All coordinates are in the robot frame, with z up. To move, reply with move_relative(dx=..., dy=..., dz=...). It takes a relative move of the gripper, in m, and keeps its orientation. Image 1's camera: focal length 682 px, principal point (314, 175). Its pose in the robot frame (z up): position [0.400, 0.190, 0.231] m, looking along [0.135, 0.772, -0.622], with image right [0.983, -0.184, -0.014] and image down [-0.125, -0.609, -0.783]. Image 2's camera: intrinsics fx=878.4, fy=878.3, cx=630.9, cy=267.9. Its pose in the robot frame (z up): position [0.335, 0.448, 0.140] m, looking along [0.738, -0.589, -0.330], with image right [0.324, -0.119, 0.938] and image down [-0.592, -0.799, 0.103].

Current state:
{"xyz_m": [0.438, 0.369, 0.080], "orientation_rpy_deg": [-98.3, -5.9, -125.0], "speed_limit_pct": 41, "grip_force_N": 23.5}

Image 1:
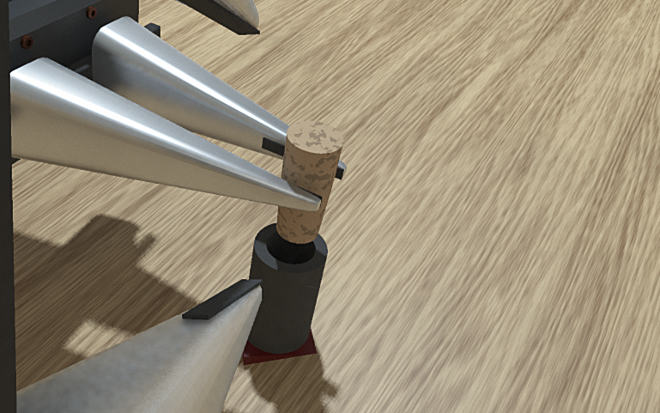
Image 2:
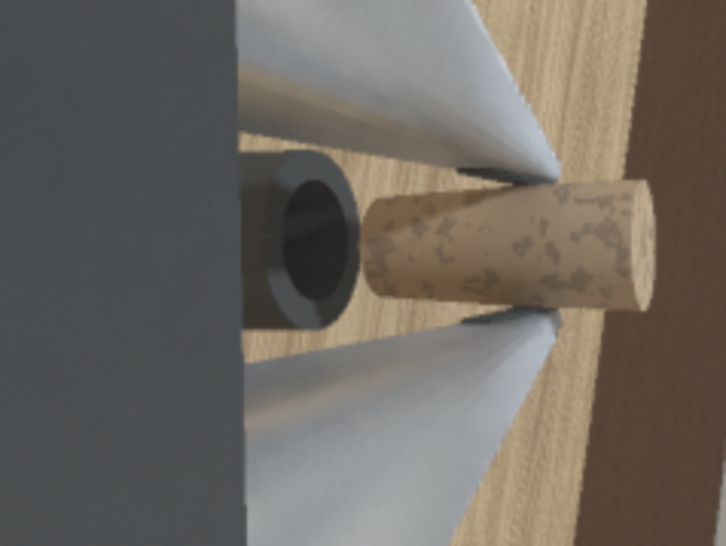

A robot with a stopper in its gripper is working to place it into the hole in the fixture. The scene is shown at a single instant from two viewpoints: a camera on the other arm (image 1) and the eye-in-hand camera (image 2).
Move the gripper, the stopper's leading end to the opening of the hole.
move_relative(dx=-0.002, dy=0.002, dz=-0.010)
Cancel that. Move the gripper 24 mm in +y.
move_relative(dx=0.000, dy=0.024, dz=0.000)
